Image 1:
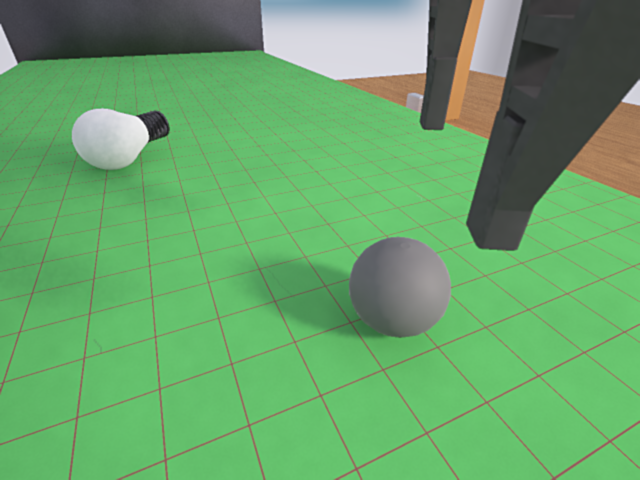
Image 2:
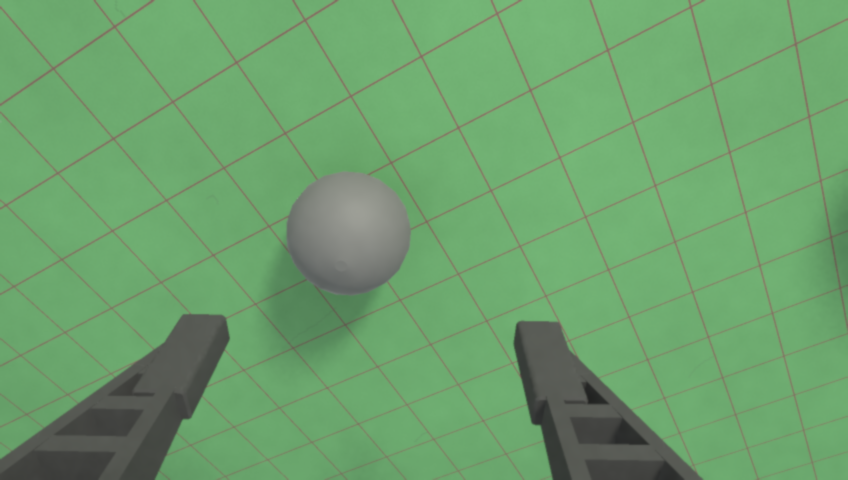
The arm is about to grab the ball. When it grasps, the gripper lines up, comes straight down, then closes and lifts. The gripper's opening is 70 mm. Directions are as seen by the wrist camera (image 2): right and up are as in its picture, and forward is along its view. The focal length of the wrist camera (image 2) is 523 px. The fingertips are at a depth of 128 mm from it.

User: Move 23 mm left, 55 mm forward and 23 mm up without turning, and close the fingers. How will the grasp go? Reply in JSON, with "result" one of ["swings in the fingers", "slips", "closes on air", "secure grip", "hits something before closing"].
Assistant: {"result": "secure grip"}

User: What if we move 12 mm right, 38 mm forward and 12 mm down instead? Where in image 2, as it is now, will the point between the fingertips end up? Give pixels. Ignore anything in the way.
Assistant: [420, 345]

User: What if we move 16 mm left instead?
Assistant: [305, 330]

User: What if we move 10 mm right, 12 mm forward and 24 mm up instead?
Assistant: [413, 234]

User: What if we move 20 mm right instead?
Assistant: [454, 330]
